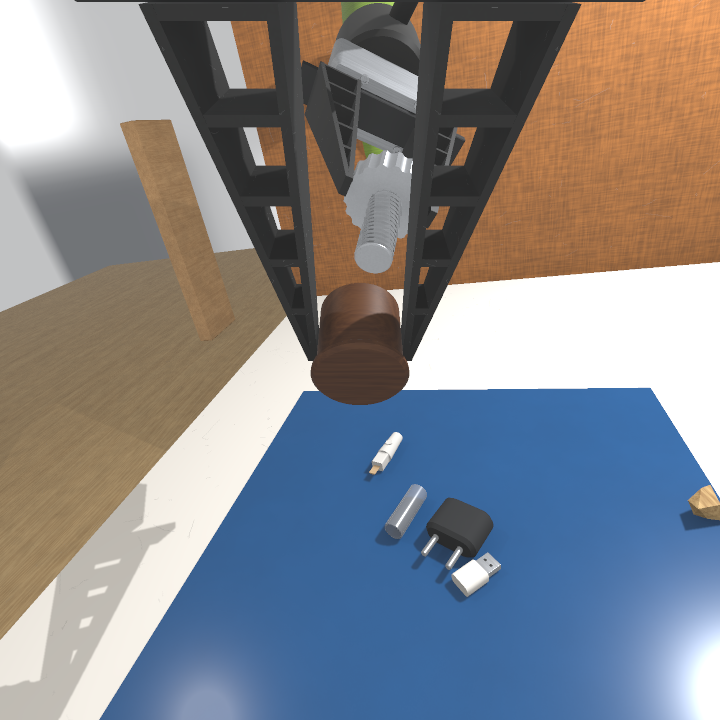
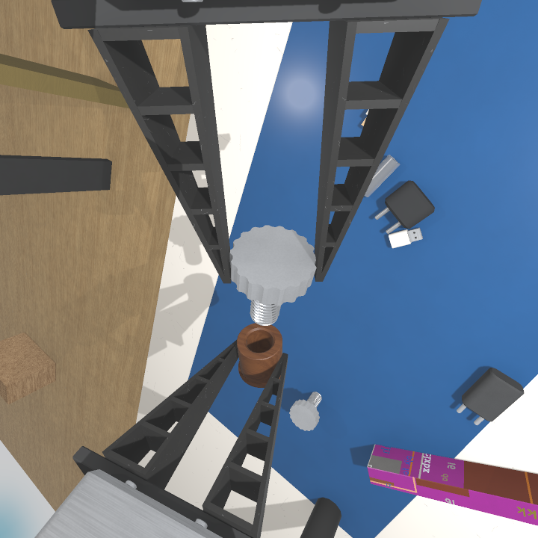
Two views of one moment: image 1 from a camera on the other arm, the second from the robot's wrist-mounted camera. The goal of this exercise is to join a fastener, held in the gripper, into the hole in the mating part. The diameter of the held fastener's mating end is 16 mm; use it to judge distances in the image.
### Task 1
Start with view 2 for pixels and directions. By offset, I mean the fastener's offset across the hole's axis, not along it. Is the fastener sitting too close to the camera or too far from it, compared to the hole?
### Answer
Too close
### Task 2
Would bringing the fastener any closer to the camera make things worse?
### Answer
Yes
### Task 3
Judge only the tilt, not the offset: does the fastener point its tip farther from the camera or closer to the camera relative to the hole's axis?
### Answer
Farther
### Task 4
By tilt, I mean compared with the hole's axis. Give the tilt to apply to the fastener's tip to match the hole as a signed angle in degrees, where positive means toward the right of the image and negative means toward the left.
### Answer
+7°
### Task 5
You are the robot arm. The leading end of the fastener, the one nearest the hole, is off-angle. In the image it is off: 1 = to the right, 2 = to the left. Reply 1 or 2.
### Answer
2
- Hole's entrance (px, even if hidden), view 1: (359, 312)
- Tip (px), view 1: (373, 259)
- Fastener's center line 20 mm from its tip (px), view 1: (380, 228)
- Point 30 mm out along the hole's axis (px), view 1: (359, 262)
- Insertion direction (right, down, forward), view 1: [0.00, 0.76, -0.65]
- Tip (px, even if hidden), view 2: (264, 314)
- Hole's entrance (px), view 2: (259, 339)
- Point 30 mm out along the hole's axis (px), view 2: (257, 306)
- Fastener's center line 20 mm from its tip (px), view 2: (267, 292)
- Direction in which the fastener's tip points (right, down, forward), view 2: [-0.10, 0.65, 0.75]
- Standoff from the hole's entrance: 28.6 mm
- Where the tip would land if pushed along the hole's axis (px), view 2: (265, 345)
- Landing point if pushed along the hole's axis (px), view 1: (374, 308)
